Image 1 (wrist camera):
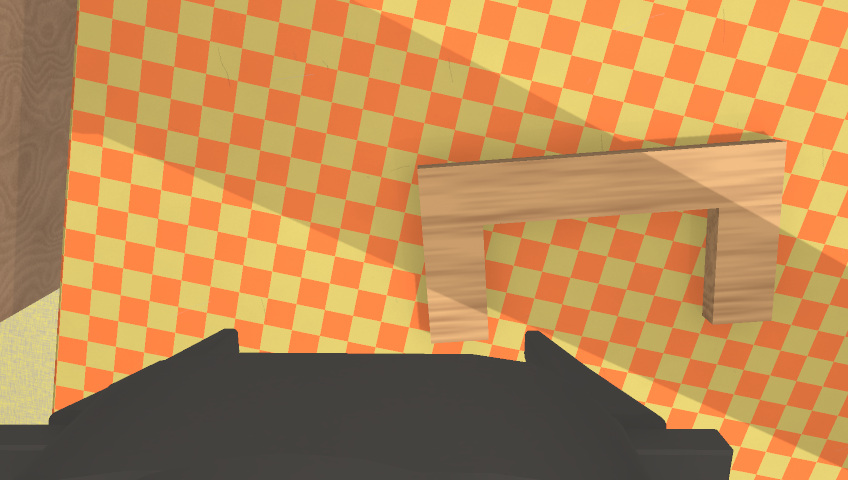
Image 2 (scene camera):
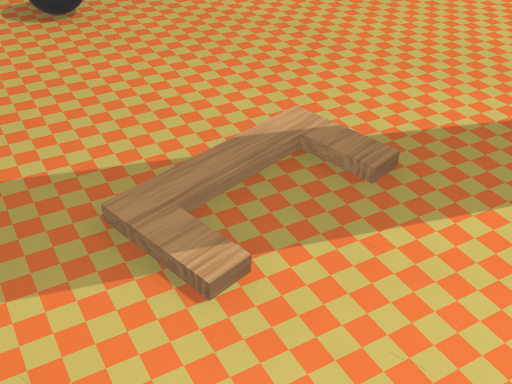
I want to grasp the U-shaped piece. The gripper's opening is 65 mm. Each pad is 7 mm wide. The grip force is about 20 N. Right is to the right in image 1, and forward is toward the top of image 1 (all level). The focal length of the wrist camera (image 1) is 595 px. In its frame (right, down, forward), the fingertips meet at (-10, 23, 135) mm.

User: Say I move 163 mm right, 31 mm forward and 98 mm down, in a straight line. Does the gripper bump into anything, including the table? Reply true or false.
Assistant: false
